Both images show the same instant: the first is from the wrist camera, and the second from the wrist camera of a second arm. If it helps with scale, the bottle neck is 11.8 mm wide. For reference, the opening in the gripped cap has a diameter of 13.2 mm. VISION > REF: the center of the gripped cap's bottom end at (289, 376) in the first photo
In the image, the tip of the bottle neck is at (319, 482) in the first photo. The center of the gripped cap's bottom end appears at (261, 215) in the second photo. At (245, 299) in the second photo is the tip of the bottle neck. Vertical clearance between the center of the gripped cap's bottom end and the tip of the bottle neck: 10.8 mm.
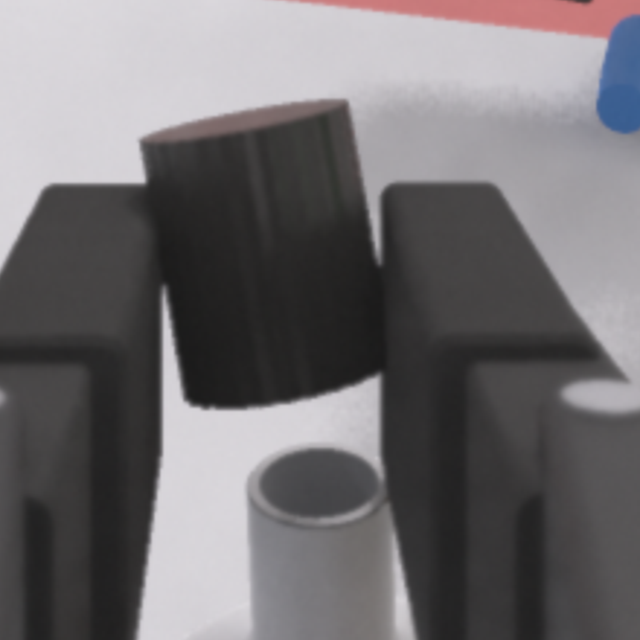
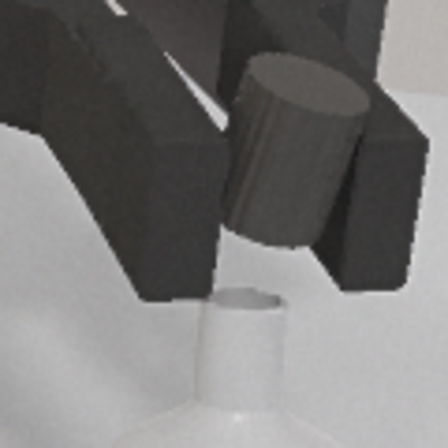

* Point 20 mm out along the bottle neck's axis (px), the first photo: (312, 251)
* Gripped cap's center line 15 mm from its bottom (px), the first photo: (255, 183)
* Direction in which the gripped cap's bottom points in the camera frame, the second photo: [-0.36, 0.85, 0.37]
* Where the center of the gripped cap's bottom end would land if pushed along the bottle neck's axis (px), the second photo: (254, 294)
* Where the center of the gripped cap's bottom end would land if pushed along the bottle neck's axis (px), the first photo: (293, 501)
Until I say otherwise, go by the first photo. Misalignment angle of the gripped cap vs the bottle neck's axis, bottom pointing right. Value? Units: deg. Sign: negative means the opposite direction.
8.5
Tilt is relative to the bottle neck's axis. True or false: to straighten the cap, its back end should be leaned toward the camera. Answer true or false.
true
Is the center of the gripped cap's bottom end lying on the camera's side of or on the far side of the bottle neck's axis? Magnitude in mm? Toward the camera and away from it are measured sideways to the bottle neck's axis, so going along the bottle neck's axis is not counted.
Camera's side, 2.5 mm
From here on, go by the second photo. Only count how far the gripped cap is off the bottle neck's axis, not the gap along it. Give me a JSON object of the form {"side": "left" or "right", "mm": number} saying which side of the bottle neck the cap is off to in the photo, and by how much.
{"side": "right", "mm": 1.1}
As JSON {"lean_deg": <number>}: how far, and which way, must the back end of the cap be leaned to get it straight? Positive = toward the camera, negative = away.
{"lean_deg": -13.6}
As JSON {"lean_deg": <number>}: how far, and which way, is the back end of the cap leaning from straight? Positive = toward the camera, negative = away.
{"lean_deg": 13.6}
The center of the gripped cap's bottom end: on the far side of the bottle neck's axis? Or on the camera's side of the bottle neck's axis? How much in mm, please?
Far side, 3.1 mm
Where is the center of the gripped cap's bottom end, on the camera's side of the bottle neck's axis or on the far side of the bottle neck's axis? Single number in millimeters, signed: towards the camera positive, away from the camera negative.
-3.1
